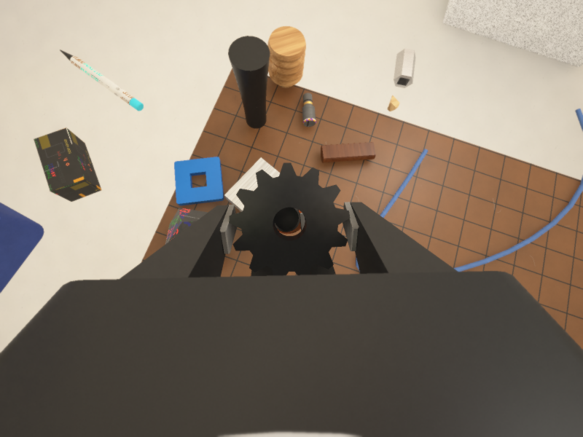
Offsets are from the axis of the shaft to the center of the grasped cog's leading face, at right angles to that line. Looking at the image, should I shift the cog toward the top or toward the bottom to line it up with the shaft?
Shift it toward the top of the image.
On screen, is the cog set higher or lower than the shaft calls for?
lower
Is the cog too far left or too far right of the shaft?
right
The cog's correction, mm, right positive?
-1.5 mm
